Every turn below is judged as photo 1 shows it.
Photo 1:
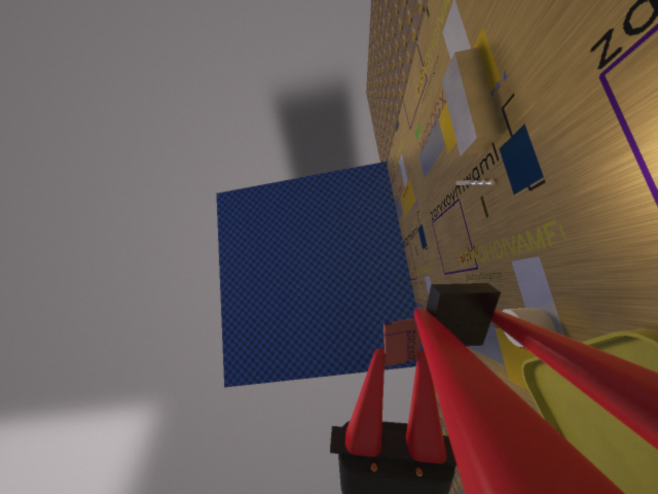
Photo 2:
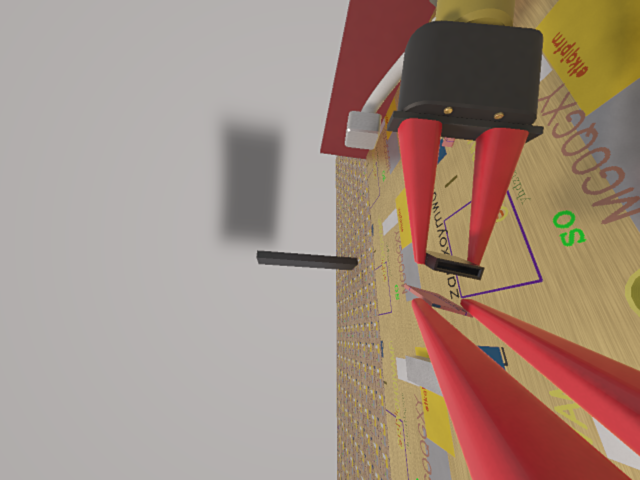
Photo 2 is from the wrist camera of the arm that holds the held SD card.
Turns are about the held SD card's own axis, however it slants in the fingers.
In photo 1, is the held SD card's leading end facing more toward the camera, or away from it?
toward
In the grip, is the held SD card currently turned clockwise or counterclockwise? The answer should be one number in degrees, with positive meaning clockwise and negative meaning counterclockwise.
-16
